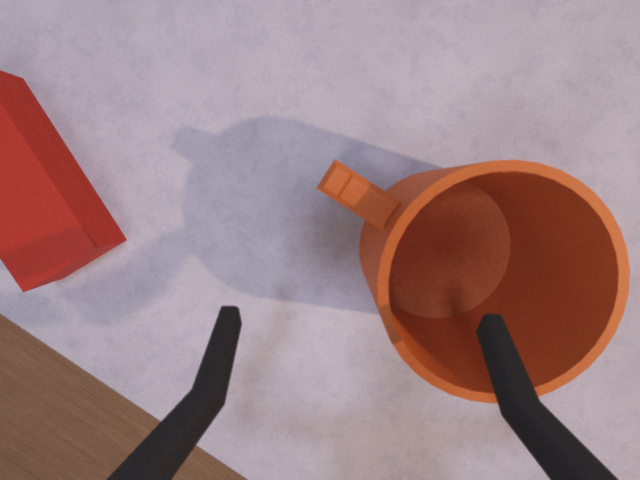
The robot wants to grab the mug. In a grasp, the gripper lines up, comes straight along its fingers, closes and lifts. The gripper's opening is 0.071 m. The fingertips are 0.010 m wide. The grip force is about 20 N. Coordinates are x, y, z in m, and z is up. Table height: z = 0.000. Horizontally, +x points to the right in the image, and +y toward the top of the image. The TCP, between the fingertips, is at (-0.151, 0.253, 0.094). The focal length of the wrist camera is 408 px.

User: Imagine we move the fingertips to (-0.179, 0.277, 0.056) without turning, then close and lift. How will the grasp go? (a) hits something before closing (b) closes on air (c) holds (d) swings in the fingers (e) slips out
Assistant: a

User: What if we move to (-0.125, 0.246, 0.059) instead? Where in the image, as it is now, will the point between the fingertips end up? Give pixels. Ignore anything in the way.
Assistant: (421, 308)

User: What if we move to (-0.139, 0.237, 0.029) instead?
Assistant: (373, 309)

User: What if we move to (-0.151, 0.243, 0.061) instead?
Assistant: (352, 318)

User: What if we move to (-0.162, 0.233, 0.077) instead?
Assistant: (321, 361)

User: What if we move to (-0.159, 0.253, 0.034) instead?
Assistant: (330, 276)

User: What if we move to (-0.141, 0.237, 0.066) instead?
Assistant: (379, 338)

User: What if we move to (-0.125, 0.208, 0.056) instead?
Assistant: (414, 399)

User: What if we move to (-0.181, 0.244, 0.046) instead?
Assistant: (278, 303)
